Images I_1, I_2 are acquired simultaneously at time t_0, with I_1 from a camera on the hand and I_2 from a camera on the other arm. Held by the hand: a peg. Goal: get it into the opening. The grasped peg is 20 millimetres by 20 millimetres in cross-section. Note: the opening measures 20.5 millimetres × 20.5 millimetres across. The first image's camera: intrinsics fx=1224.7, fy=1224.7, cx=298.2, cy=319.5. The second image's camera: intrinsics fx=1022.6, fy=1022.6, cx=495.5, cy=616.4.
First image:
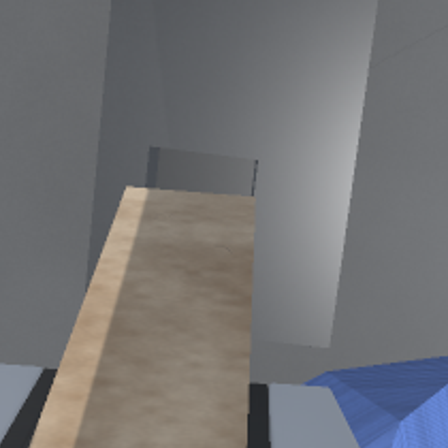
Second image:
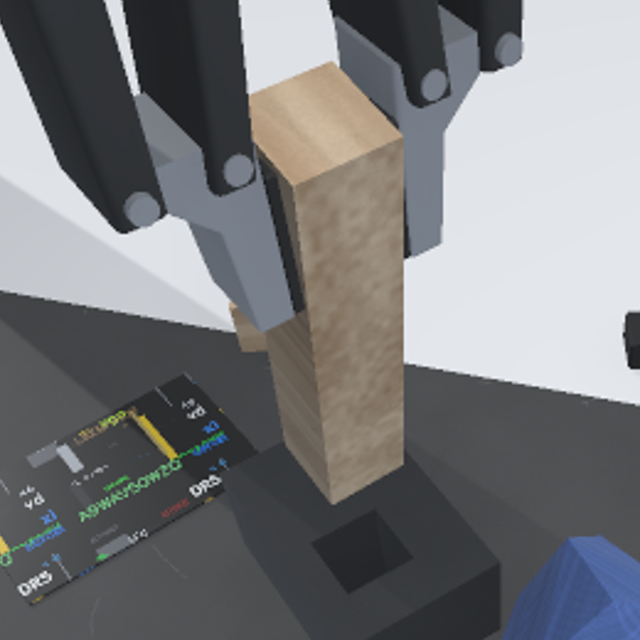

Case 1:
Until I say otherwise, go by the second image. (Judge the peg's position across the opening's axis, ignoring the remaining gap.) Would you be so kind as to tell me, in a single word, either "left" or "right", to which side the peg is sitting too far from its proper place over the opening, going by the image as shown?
right

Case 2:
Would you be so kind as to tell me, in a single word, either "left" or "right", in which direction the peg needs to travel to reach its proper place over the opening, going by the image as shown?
left

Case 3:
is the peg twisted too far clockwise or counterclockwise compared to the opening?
counterclockwise

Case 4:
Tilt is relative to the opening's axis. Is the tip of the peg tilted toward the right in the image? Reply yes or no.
no

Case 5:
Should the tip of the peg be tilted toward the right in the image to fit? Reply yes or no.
yes

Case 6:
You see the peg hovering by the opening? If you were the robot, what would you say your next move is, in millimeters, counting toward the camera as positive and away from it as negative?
-0.9 mm

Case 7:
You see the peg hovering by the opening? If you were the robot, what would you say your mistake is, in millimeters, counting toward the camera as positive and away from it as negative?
+0.9 mm

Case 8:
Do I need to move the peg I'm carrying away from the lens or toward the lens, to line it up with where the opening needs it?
I need to move it away from the lens.

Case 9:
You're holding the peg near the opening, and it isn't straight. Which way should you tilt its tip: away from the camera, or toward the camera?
toward

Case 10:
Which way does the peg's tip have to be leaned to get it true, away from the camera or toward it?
Toward
